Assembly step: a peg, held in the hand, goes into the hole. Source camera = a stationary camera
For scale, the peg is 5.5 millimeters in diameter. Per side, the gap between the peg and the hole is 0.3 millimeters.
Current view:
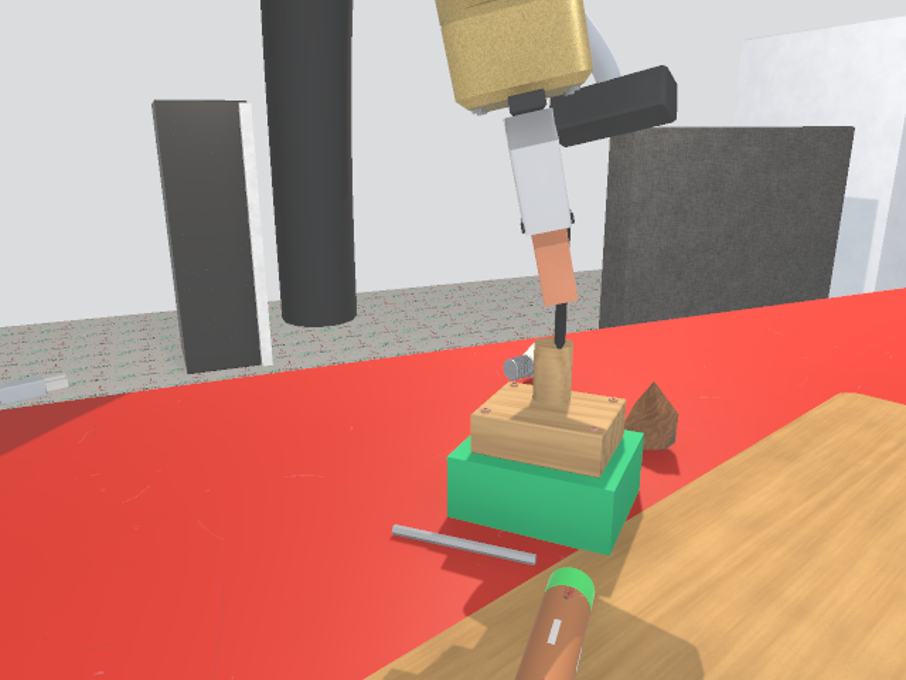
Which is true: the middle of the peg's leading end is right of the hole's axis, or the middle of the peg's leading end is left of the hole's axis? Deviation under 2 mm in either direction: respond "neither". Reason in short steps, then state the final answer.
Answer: Leading end at [559, 348], hole at [553, 342]
Gap along the axis ≈ 0.1 mm
Pushed straight in, it lands at [559, 348]
Its miss has a component of 6.0 px right
Scale that way ≈ 2.06 px/mm
Offset = 6.0 / 2.06 = 2.9 mm
Answer: Right
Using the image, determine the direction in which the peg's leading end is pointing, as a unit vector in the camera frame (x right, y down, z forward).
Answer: [0.01, 0.96, 0.29]
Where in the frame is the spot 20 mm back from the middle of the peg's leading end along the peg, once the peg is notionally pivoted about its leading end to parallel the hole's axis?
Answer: [561, 308]
